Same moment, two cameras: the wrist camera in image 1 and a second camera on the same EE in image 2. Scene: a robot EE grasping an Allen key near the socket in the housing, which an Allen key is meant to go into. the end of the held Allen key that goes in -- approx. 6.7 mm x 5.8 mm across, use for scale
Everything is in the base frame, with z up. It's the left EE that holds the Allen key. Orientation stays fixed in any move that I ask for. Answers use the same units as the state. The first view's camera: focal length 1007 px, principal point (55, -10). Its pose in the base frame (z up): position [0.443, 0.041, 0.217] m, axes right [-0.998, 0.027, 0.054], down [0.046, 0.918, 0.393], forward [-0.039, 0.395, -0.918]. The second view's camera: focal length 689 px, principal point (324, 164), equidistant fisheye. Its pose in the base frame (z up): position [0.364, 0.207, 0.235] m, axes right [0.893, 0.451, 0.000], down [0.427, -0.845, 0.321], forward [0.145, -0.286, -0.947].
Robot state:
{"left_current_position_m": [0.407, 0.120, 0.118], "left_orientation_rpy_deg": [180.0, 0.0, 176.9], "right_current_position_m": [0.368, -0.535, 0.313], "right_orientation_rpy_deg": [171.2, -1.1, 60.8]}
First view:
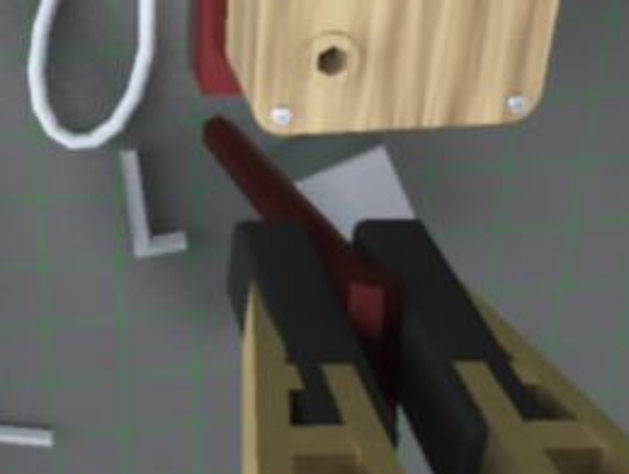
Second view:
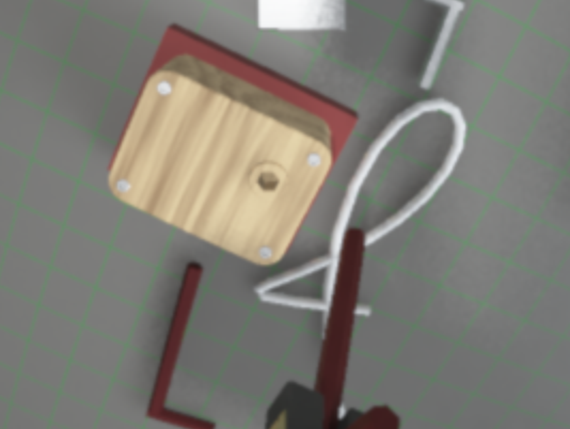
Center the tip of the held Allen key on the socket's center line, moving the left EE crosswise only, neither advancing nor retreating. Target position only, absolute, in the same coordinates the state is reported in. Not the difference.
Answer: [0.380, 0.117, 0.118]
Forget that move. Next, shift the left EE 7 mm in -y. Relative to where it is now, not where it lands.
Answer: [0.000, -0.007, 0.000]
